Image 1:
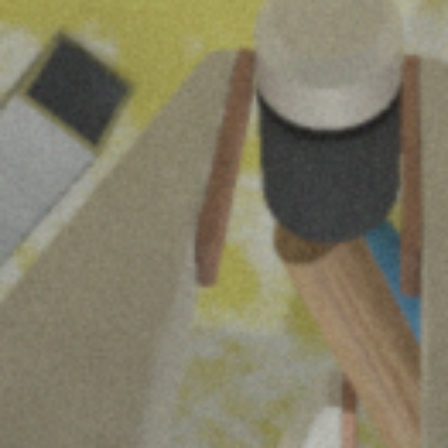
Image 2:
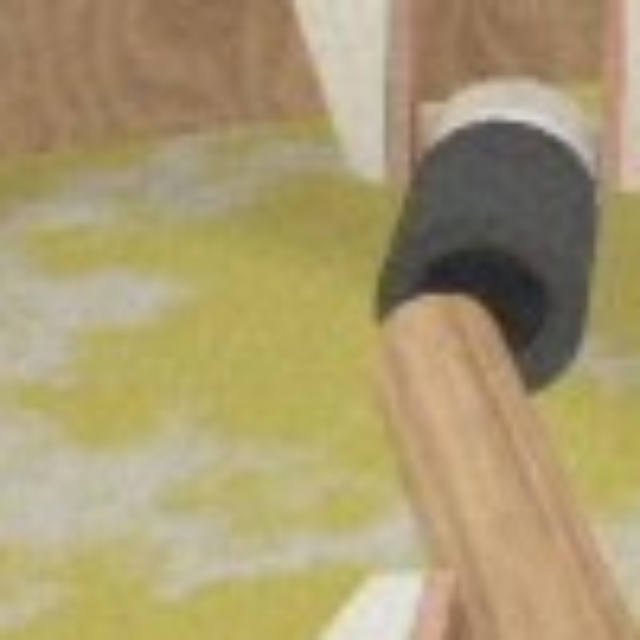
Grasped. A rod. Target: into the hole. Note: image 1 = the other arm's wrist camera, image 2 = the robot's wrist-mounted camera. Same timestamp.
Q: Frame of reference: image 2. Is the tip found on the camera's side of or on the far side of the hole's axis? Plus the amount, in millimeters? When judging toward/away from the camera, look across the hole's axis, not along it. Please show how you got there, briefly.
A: Image 2: tip at (433, 354), hole at (480, 311)
Image 1: tip at (310, 225), hole at (330, 178)
Let g be the gap along the axis, d the offset away from image 2's camera, and s the offset to the right in image 2
s ≈ -2.5 mm
In image 2 it looks 3.4 mm out along the axis: 0.54 g + 0.84 d + 0.01 s = 3.4
In image 1 it looks 4.7 mm out along the axis: 0.61 g - 0.78 d - 0.1 s = 4.7
Solving: g = 6.9 mm, d = -0.3 mm
=> 0.3 mm to the camera's side

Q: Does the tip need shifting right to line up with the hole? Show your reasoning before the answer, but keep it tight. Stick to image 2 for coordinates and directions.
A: Tip at (433, 354), hole at (480, 311)
Gap along the axis ≈ 6.8 mm
Pushed straight in, it lands at (447, 299)
Its miss has a component of 34.3 px left
Scale that way ≈ 13.96 px/mm
Offset = 34.3 / 13.96 = 2.5 mm
=> yes

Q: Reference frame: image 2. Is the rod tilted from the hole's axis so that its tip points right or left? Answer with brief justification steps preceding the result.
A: Tip at (433, 354)
20 mm back along its center line: (505, 537)
If it were straight, that would be at (382, 551)
The difference has a component of 115.8 px right
At about 17.14 px/mm, that's 115.8 / 17.14 = 6.8 mm
Its back end leans asin(6.8 / 20) = 20° that way, so its tip points left
=> left

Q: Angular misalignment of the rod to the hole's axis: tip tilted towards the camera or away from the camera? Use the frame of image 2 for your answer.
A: away

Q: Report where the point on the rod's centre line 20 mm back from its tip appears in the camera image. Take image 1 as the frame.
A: (370, 336)

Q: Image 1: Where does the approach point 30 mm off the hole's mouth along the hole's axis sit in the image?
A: (333, 347)

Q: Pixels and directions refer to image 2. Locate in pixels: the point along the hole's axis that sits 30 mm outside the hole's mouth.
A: (414, 603)

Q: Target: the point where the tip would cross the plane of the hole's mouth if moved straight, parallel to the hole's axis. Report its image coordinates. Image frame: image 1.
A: (309, 183)

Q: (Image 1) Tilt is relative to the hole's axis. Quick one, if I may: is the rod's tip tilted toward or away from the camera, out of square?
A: Away

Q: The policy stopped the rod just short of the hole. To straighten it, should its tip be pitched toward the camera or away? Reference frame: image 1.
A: Its tip should be pitched toward the camera.
